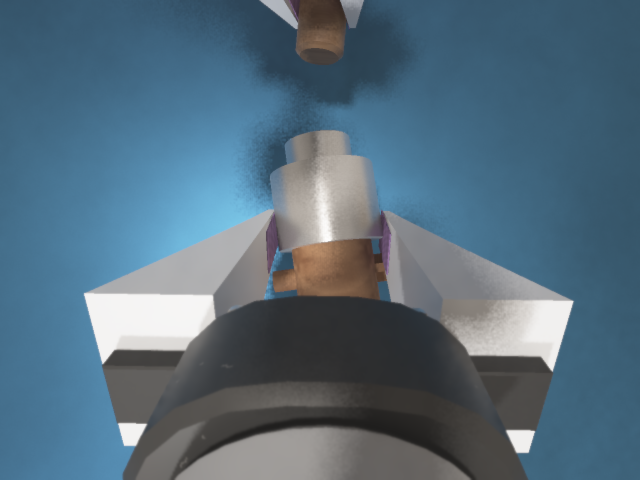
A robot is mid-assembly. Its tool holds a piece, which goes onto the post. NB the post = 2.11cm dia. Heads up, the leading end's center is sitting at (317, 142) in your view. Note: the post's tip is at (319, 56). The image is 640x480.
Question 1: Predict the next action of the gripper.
Tilt the piece's back end 13° to the left and 8° away from the viewer, pivoting on its leading end. Shift the piece 2.4 mm to the left. Then push it straight on.

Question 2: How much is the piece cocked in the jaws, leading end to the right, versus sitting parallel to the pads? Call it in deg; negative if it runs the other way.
-9
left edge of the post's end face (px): (299, 54)
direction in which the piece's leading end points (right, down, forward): [-0.14, -0.99, 0.09]
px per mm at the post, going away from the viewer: 1.0

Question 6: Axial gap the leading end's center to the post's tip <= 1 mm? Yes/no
no
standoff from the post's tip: 37.3 mm
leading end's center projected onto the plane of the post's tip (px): (324, 57)
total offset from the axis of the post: 2.4 mm
